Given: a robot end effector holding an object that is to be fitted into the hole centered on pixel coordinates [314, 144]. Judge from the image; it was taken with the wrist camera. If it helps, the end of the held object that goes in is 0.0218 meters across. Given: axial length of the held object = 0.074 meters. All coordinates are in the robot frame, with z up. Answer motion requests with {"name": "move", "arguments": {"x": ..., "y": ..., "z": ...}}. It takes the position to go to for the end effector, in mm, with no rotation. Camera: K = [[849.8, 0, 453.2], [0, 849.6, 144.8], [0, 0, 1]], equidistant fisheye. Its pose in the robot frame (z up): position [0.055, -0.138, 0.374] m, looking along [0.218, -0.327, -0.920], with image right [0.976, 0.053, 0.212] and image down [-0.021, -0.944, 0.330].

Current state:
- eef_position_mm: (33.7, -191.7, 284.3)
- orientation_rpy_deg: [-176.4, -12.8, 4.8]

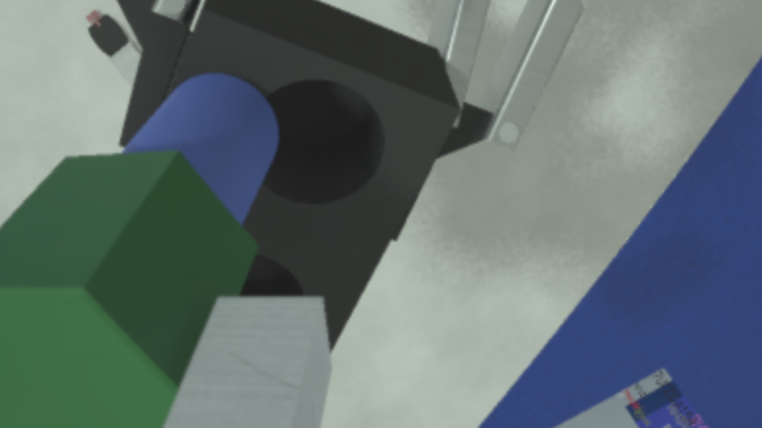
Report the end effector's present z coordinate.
284.3
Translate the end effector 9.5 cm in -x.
{"name": "move", "arguments": {"x": -61.3, "y": -191.7, "z": 284.3}}
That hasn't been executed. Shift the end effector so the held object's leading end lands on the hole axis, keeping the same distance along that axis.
{"name": "move", "arguments": {"x": 50.9, "y": -195.5, "z": 284.6}}
